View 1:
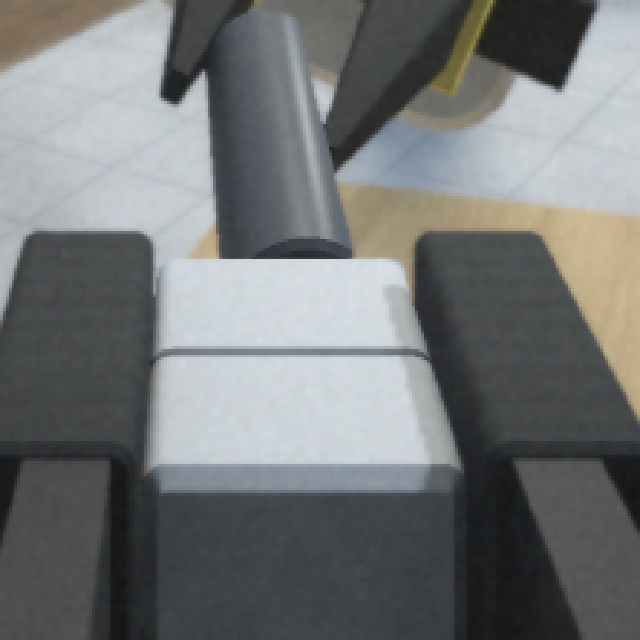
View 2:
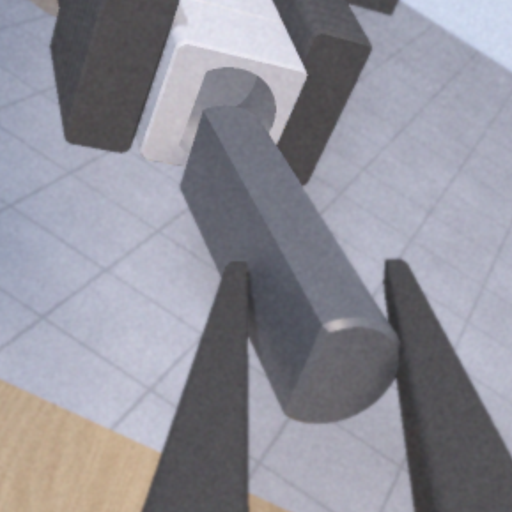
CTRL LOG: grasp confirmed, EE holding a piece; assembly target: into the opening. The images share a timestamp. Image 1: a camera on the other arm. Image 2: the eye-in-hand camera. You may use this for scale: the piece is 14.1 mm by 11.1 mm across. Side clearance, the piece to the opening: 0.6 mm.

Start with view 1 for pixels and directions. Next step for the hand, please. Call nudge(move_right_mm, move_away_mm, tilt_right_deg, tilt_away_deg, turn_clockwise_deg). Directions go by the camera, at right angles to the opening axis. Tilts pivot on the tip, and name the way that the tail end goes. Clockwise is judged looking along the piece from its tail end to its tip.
nudge(-2.7, -0.5, 1, 7, 1)
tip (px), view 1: (305, 319)
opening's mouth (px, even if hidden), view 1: (280, 381)
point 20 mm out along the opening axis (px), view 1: (268, 256)
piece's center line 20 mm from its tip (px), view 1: (283, 188)
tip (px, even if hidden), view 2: (217, 151)
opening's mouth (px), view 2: (223, 116)
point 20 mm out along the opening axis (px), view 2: (253, 202)
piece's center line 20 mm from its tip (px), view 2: (261, 232)
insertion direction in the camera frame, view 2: [-0.23, -0.71, 0.66]
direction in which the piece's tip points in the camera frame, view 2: [-0.31, -0.63, 0.71]
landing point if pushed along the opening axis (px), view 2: (204, 113)
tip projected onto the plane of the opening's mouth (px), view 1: (315, 383)
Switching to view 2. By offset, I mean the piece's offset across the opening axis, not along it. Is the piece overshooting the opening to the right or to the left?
left
